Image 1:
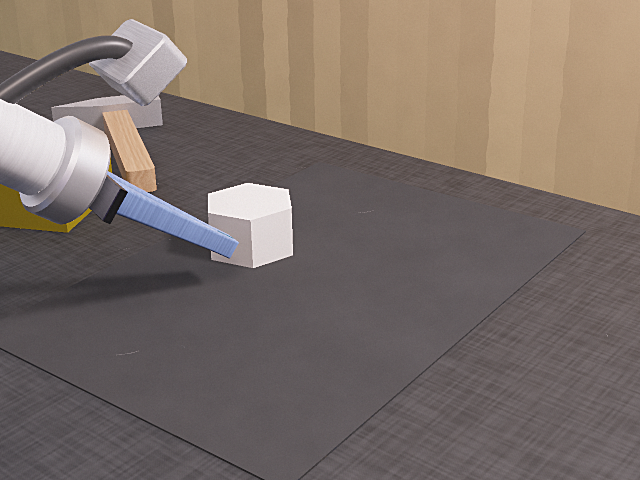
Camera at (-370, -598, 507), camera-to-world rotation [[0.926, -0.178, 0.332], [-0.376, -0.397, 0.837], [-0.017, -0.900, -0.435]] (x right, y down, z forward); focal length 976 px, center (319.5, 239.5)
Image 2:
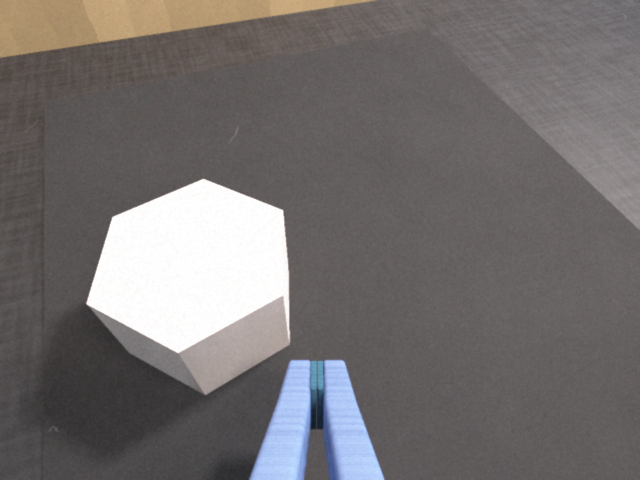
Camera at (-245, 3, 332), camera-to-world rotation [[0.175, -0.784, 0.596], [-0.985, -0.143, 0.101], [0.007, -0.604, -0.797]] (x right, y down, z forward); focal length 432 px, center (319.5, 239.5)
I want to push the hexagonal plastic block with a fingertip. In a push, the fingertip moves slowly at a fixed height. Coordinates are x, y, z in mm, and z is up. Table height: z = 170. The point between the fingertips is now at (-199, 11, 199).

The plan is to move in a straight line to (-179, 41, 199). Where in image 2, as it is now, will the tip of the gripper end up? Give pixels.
(240, 308)

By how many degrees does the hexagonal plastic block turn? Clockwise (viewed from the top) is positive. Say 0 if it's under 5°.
0
